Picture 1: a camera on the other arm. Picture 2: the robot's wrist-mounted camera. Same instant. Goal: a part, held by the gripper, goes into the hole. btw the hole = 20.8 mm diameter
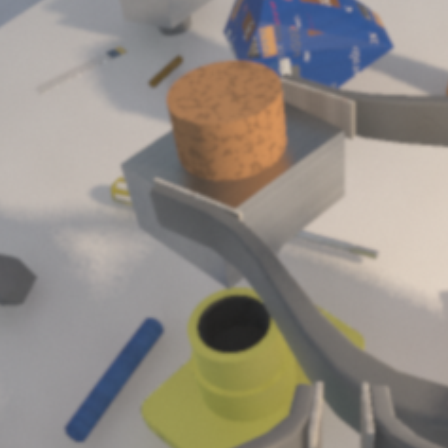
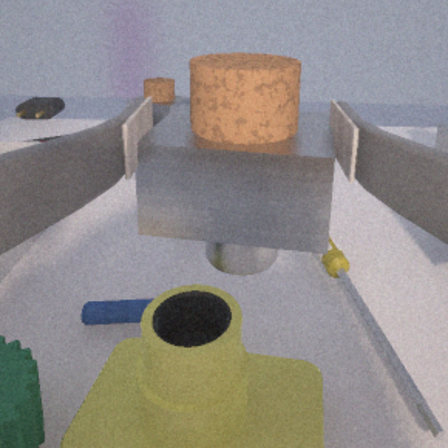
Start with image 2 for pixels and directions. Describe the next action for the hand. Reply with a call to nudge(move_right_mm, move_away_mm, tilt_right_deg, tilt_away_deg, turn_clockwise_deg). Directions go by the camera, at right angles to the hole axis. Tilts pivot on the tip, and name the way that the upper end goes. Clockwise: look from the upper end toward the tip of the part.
nudge(-14.1, -1.0, 0, 1, 0)
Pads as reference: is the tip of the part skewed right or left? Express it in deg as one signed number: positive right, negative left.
0
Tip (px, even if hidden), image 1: x=247, y=246
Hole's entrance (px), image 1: x=233, y=323
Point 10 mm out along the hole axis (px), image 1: x=228, y=301
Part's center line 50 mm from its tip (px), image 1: x=226, y=106
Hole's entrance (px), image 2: x=192, y=316
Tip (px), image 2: x=241, y=253
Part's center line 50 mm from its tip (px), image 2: x=245, y=79
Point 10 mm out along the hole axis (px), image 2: x=191, y=286
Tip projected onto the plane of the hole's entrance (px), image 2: x=240, y=312
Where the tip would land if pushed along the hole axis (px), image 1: x=255, y=290
